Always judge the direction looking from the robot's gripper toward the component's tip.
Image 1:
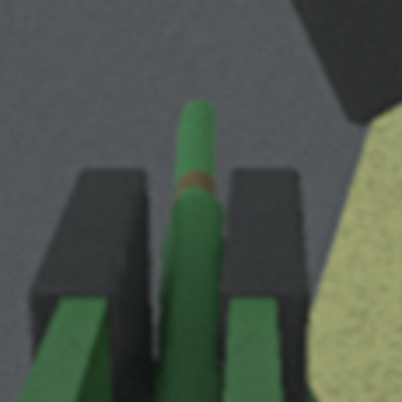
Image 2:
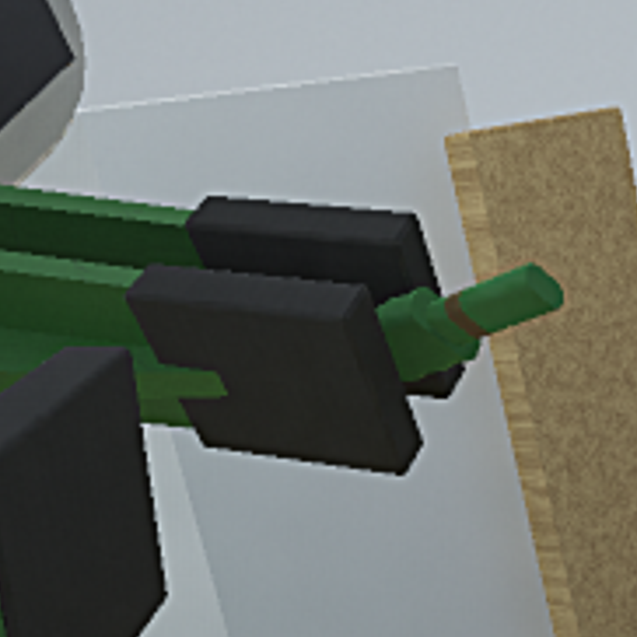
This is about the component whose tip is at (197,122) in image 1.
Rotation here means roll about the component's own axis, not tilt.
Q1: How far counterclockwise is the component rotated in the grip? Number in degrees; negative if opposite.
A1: -13
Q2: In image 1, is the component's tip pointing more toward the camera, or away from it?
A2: away
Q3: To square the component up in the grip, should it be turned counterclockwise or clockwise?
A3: counterclockwise
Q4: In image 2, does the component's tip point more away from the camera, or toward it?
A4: toward
